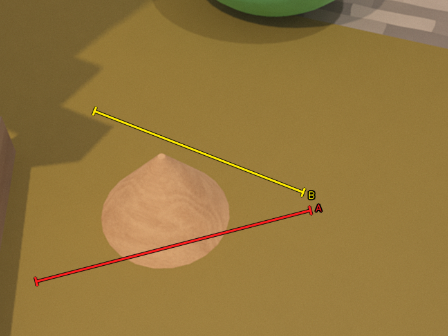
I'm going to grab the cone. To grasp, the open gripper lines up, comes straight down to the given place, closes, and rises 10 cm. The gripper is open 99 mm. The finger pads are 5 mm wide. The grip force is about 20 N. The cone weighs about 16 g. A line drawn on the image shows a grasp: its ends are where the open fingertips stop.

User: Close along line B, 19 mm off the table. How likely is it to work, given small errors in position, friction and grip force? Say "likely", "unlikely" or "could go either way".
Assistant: unlikely
